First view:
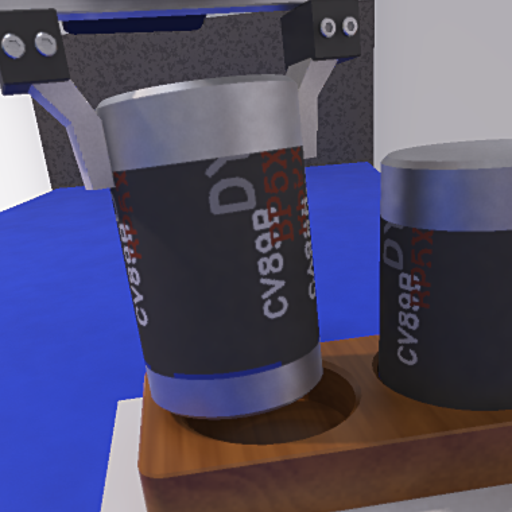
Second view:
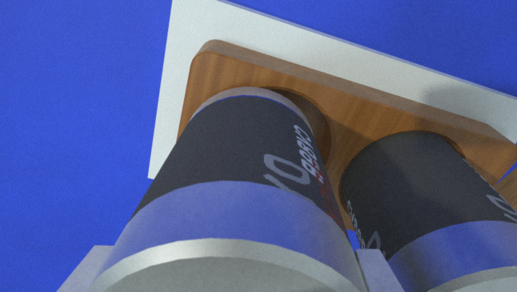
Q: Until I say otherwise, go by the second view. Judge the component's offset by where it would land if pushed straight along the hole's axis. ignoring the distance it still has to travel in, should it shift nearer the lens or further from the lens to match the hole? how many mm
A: further from the lens, 4 mm
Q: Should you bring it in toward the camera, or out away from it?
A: Out away from it
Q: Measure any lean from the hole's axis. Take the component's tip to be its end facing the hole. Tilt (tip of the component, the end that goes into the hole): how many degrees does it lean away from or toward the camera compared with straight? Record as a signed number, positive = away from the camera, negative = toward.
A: 5°
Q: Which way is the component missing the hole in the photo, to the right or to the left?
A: It's missing it to the left.
